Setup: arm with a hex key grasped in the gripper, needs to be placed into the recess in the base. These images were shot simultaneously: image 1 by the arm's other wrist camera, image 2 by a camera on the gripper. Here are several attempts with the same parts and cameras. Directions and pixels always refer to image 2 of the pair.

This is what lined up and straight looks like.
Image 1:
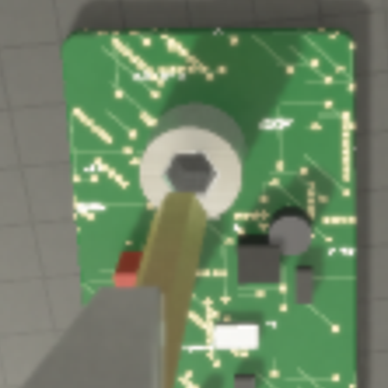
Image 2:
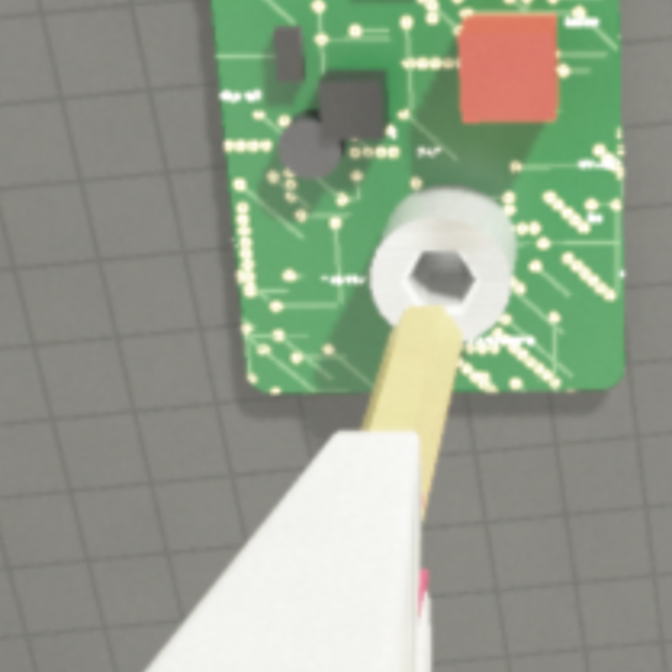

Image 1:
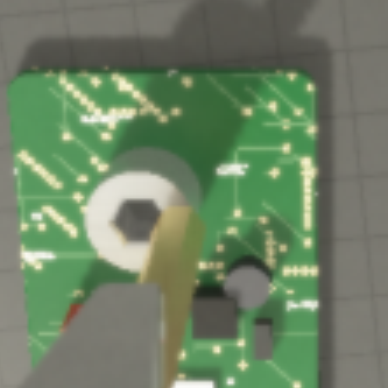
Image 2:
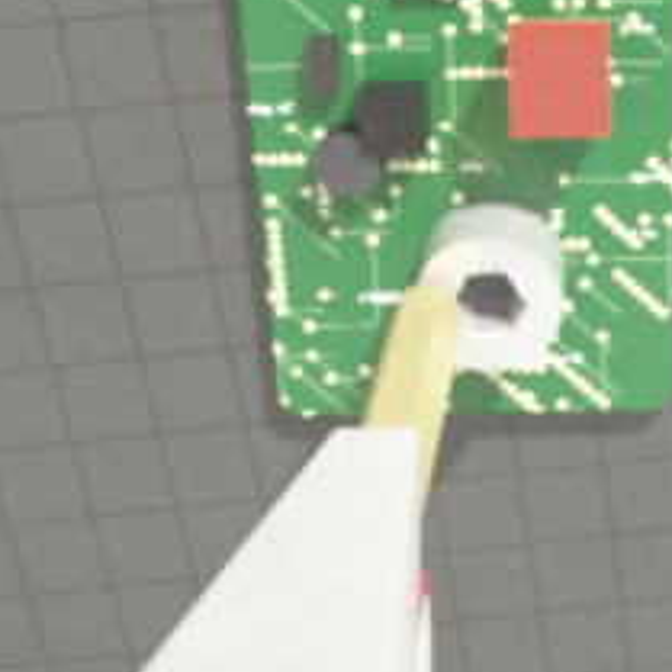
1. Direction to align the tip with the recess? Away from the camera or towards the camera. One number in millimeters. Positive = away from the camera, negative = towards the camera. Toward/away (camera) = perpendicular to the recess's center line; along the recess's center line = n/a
-1.3
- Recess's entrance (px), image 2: (488,305)

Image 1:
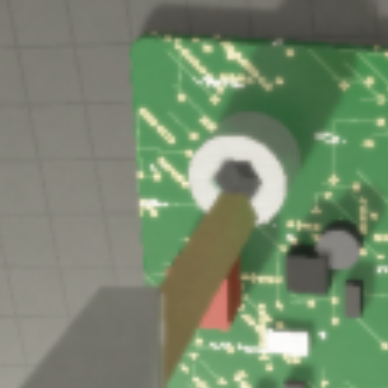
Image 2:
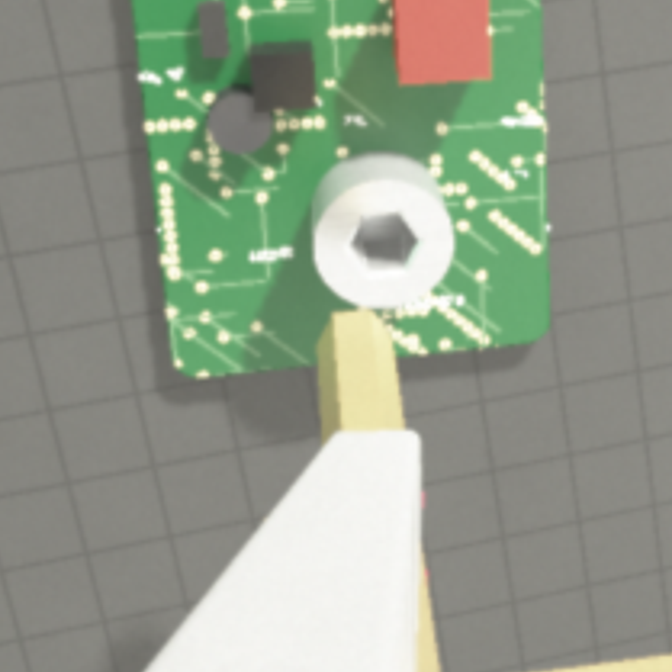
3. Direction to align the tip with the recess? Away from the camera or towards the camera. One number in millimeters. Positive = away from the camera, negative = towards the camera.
-2.9
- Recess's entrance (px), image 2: (384,244)

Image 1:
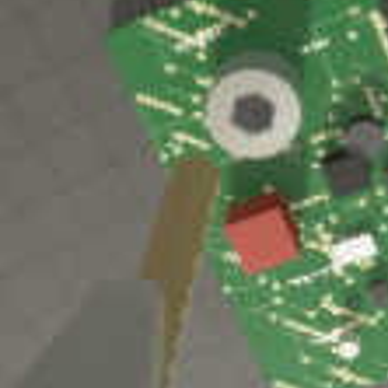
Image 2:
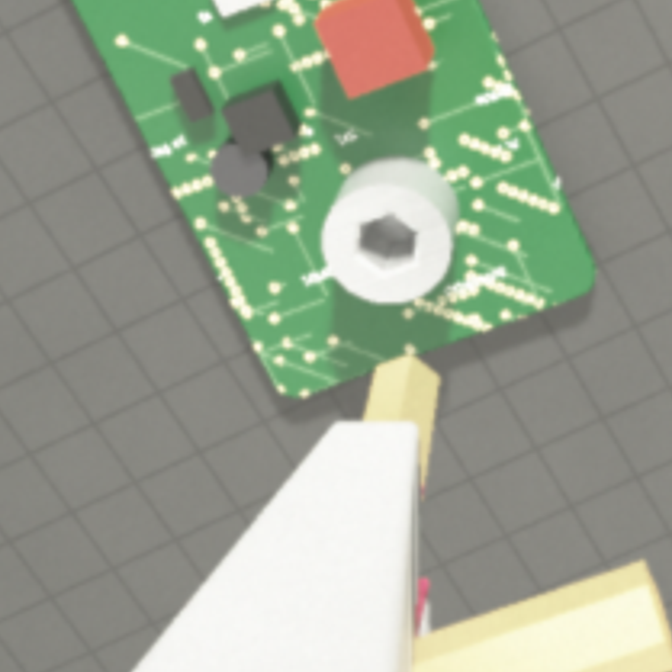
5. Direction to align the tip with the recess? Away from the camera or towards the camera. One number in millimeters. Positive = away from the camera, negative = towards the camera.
-1.2
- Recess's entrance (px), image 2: (386,244)
